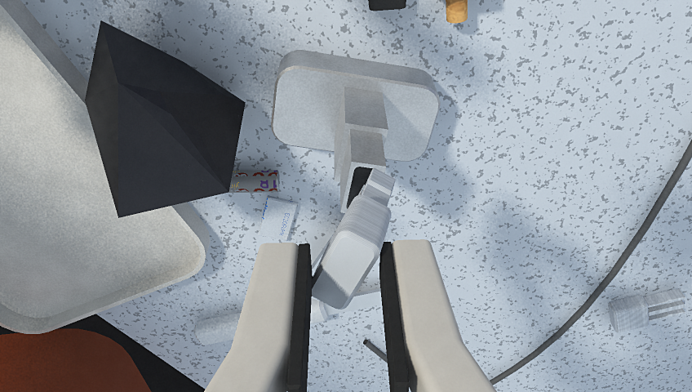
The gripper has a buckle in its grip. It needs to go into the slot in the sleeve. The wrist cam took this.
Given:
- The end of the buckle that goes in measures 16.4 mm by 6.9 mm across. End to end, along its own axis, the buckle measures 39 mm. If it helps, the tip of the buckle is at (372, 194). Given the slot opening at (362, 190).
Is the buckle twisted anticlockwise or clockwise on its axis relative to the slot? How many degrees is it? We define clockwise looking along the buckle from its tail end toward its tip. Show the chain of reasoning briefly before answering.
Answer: Across its tip, its midline runs from (361, 188) to (383, 199)
Matched to the slot, that would run from (360, 190) to (384, 197)
So it's rolled about 14° clockwise
Final answer: 14° clockwise
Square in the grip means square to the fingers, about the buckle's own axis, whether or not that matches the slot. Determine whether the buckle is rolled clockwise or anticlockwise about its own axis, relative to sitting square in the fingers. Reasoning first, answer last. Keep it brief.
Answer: Across its tip, its midline runs from (361, 188) to (383, 199)
Square in the fingers, that would run from (360, 193) to (385, 195)
So it's rolled about 26° clockwise
Final answer: Clockwise
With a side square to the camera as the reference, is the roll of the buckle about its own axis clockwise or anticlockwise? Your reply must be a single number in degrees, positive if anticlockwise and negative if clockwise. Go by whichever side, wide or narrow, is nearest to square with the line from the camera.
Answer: -8
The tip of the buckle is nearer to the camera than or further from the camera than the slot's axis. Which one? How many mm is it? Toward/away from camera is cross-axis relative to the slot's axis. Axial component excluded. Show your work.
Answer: Tip at (372, 194), slot at (362, 190)
Gap along the axis ≈ 22.3 mm
Pushed straight in, it lands at (368, 152)
Its miss has a component of 37.5 px nearer to the camera
Scale that way ≈ 2.6 px/mm
Offset = 37.5 / 2.6 = 14.4 mm
Final answer: 14.4 mm nearer
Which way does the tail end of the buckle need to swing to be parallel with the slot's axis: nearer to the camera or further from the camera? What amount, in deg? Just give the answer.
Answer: 10° further
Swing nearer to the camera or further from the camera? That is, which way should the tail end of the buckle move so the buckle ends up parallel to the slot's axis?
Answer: Further
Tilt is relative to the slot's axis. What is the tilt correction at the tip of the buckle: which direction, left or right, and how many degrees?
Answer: Left, 13°
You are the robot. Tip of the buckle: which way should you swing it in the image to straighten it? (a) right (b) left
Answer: b
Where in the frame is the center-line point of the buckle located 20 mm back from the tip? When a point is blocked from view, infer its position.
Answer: (358, 230)
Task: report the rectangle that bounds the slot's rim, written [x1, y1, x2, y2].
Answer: [345, 165, 380, 213]
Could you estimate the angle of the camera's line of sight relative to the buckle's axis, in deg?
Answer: 29
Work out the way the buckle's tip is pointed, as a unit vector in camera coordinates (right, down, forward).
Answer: [0.22, -0.45, 0.87]
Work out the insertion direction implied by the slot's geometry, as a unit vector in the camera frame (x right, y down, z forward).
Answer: [-0.02, -0.59, 0.81]
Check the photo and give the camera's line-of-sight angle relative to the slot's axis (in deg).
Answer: 36
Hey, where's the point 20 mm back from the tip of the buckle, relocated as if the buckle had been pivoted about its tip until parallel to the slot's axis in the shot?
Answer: (377, 241)
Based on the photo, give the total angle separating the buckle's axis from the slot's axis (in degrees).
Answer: 16
